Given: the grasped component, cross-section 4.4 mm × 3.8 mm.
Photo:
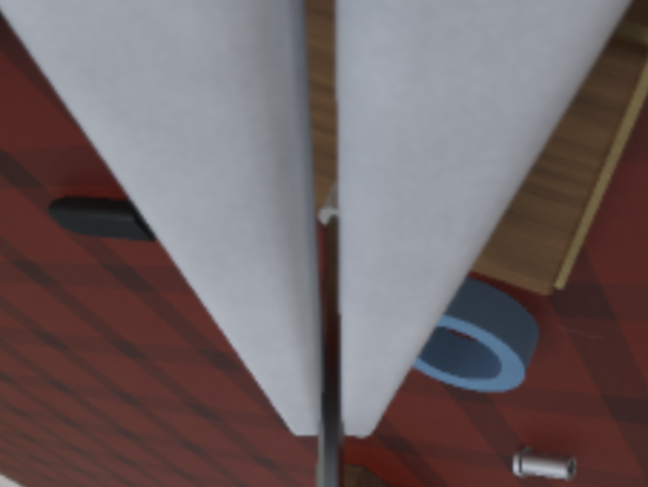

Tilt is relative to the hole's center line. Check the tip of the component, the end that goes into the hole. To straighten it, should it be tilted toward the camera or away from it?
Toward the camera

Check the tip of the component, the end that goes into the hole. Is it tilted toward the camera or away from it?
Away from it

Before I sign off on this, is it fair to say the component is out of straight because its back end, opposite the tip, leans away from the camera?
No

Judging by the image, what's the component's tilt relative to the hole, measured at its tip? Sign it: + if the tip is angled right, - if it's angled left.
-20.6°

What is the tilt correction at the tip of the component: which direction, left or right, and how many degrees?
Right, 20.6°

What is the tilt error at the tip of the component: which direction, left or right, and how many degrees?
Left, 20.6°
